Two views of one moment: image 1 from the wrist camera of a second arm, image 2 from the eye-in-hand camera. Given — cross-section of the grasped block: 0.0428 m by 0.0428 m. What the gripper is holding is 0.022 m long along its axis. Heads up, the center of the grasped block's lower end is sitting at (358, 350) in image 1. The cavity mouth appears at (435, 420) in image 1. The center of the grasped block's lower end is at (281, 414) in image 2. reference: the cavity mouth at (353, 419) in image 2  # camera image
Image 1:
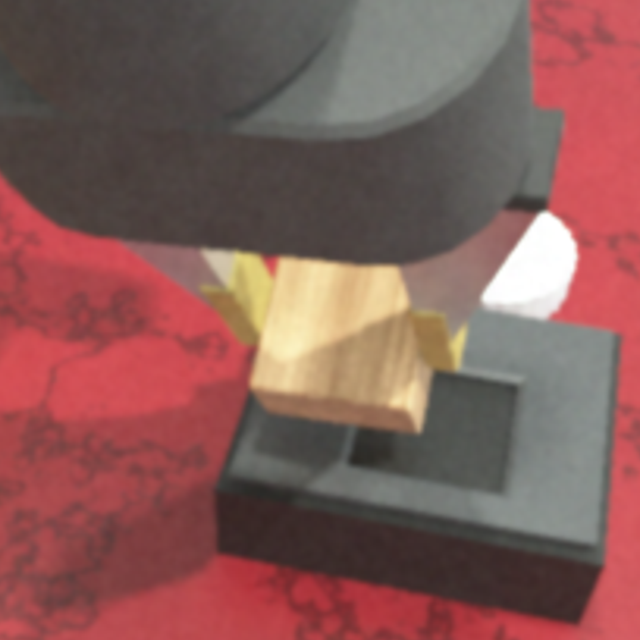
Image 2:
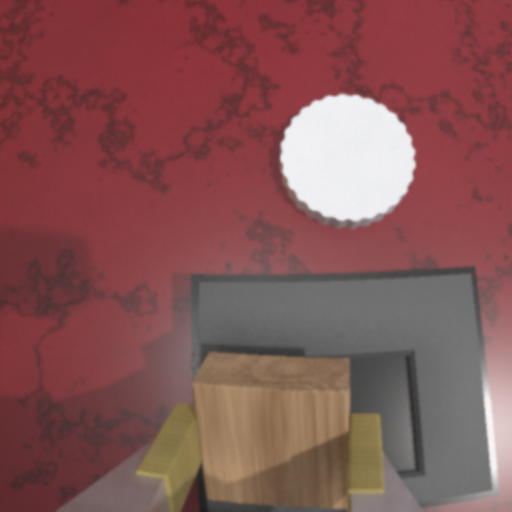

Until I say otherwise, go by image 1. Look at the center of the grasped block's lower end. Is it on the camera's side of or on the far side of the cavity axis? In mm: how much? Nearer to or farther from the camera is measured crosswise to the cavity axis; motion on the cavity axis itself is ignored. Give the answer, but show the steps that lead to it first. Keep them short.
Leading end at (358, 350), cavity at (435, 420)
Gap along the axis ≈ 17.6 mm
Pushed straight in, it lands at (354, 394)
Its miss has a component of 15.2 px away from the camera
Scale that way ≈ 2.54 px/mm
Offset = 15.2 / 2.54 = 6.0 mm
Final answer: far side, 6.0 mm

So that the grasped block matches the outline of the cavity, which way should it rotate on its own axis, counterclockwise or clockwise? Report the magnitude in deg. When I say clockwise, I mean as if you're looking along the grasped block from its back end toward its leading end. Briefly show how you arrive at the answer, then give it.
Across its leading end, its midline runs from (288, 341) to (432, 359)
Matched to the cavity, that would run from (287, 343) to (432, 356)
So it's rolled about 2° clockwise
Final answer: counterclockwise, 2°

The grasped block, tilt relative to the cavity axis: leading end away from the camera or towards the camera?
away
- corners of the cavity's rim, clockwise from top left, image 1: (374, 355), (519, 380), (502, 492), (346, 462)
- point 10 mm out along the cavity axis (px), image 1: (440, 396)
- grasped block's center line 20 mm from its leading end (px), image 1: (345, 322)
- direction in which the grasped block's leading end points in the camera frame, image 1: [0.21, 0.19, 0.96]
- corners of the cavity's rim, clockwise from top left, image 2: (287, 361), (409, 355), (419, 471), (294, 481)
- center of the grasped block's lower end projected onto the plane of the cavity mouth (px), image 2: (281, 410)
